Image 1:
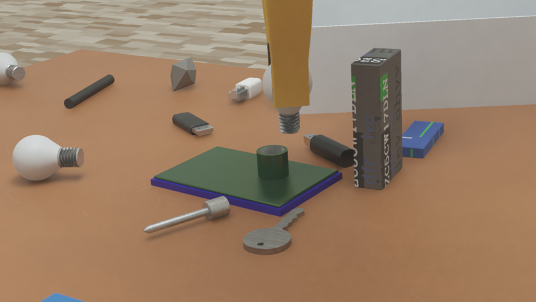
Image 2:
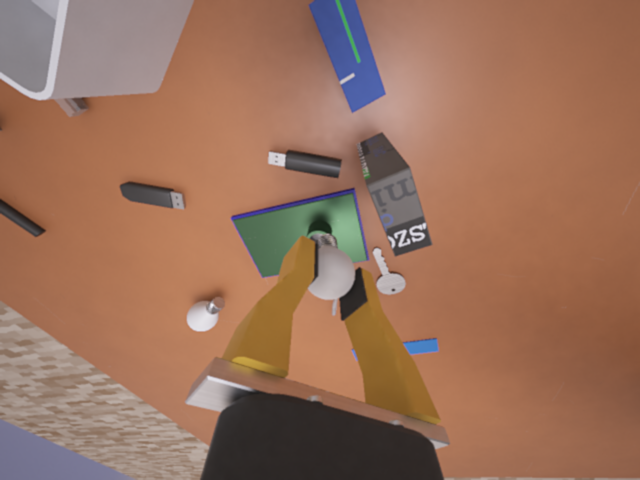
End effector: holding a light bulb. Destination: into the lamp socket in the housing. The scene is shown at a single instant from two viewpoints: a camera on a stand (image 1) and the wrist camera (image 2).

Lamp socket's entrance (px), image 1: (271, 150)
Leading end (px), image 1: (289, 130)
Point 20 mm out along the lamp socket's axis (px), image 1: (270, 120)
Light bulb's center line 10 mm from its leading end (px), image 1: (288, 115)
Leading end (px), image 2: (327, 241)
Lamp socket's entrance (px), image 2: (318, 242)
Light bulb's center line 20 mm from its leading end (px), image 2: (328, 259)
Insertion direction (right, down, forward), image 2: [0.08, -0.55, 0.83]
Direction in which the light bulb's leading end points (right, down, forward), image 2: [0.00, -0.59, 0.81]
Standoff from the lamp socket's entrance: 12.7 mm
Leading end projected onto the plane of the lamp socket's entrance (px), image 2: (328, 232)
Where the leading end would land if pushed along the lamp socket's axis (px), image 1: (290, 148)

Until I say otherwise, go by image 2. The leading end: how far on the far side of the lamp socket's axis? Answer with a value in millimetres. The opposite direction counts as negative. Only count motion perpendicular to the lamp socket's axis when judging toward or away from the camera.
-10.2
